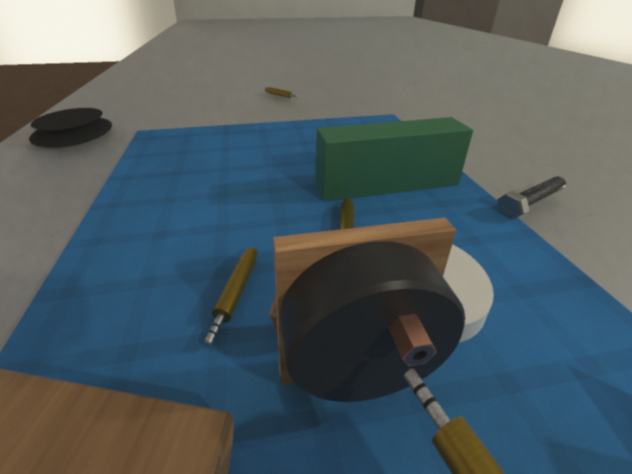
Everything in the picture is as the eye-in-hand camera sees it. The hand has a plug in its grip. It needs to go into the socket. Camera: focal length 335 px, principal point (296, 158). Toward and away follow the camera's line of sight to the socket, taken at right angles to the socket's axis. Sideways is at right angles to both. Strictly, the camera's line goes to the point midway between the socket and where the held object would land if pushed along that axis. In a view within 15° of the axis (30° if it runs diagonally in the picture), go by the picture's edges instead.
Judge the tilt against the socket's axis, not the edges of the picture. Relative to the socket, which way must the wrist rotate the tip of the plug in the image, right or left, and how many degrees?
Right, 12 degrees
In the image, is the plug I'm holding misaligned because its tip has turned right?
No
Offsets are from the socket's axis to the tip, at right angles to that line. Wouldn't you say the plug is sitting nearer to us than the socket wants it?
No
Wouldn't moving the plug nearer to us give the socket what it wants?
Yes
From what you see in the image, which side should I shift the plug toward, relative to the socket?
The right
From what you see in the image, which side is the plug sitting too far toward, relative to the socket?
The left
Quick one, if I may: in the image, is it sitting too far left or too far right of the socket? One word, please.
left
